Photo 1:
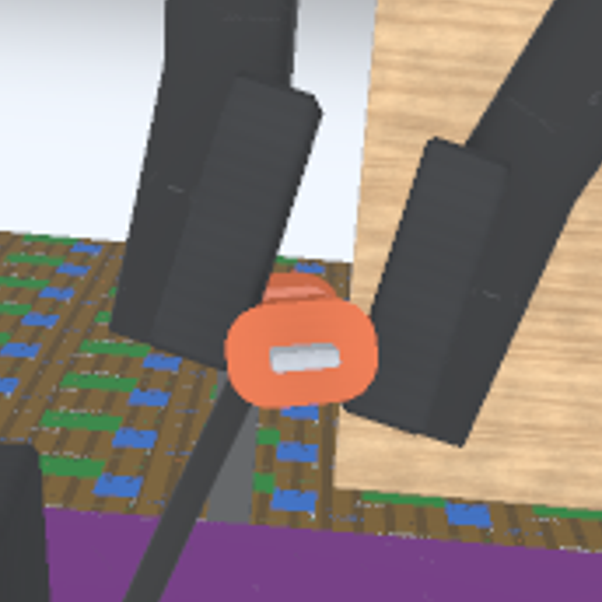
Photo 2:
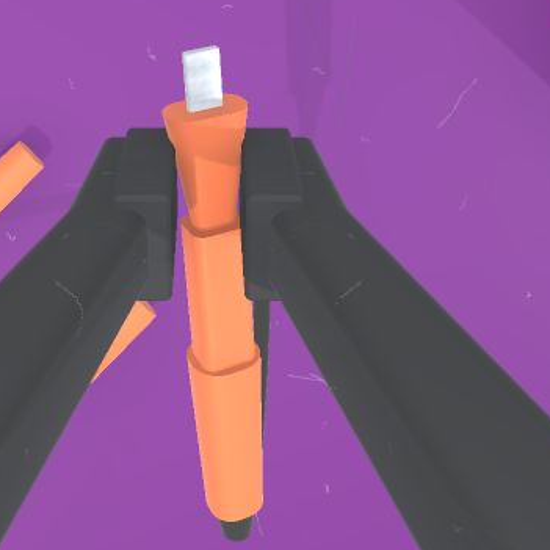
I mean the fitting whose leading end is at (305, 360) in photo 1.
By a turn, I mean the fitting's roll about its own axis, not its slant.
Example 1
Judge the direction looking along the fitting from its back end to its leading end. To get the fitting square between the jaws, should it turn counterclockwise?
Yes
